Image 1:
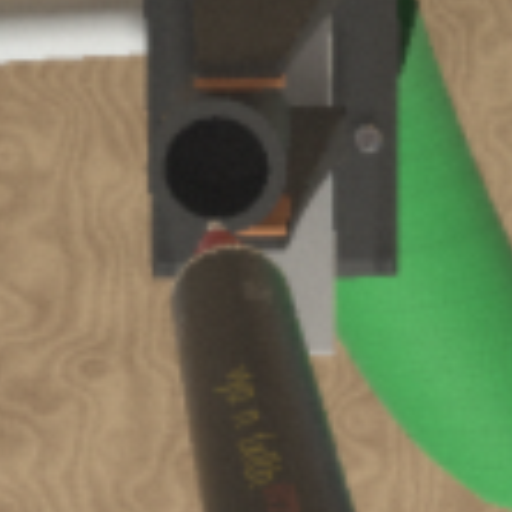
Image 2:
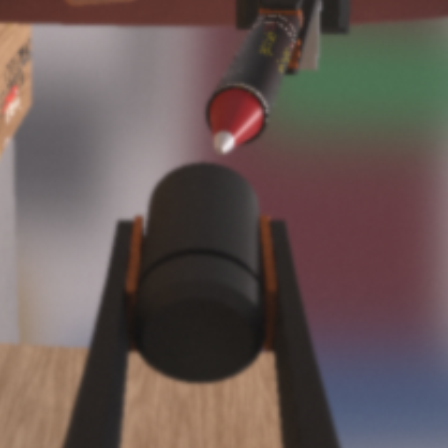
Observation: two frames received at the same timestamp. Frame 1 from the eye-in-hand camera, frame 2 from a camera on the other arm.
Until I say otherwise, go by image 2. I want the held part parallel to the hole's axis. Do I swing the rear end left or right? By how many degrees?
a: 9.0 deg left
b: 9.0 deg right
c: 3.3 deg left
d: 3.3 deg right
a

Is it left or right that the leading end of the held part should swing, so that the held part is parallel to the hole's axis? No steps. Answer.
right
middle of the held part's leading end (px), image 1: [214, 226]
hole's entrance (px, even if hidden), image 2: [203, 210]
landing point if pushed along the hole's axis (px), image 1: [224, 187]
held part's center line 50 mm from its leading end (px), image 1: [259, 429]
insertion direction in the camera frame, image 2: [-0.02, 0.35, -0.94]
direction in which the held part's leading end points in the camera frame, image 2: [-0.18, 0.22, -0.96]
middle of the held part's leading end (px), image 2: [219, 150]
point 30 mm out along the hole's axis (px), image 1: [200, 221]

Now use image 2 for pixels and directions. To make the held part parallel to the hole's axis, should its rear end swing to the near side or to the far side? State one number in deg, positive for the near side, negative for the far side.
7.5
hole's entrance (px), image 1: [216, 168]
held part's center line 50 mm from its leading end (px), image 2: [254, 77]
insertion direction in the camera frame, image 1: [-0.01, -0.23, 0.97]

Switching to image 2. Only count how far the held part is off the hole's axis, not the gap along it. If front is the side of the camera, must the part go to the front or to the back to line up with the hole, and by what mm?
To the front, 0.9 mm.

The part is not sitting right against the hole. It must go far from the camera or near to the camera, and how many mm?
Near to the camera, by 0.9 mm.
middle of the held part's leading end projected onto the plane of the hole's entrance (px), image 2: [218, 215]

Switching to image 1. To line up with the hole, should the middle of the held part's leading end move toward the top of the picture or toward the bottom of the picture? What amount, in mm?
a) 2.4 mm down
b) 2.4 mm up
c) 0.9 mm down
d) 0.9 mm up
b

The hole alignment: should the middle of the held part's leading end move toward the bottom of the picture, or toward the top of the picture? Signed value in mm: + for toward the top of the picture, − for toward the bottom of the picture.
2.4

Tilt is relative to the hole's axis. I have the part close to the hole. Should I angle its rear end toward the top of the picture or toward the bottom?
Top

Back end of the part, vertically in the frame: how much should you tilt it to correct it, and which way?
8.8°, up
